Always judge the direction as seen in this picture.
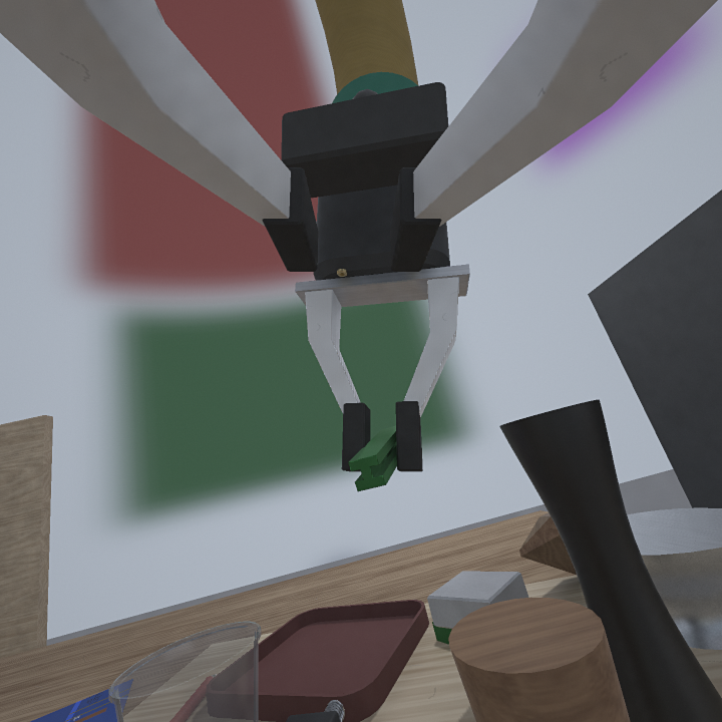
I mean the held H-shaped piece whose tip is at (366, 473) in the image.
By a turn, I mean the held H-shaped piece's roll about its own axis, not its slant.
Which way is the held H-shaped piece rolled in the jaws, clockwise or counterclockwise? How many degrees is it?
Counterclockwise, 15 degrees
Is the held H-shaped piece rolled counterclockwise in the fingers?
Yes
